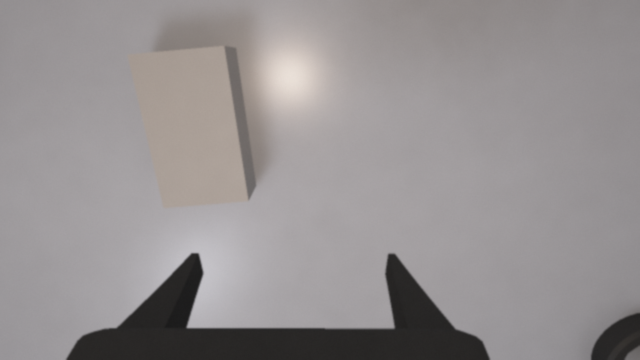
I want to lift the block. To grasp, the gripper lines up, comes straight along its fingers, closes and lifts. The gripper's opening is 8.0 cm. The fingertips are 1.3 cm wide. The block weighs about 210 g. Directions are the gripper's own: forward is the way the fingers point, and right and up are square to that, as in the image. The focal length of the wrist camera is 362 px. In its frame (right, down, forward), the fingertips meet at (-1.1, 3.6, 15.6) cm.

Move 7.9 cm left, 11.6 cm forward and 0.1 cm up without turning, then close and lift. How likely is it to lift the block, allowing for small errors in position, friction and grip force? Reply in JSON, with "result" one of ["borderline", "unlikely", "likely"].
{"result": "borderline"}

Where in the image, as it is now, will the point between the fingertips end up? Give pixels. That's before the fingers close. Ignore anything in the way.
(189, 138)

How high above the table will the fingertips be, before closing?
3.2 cm
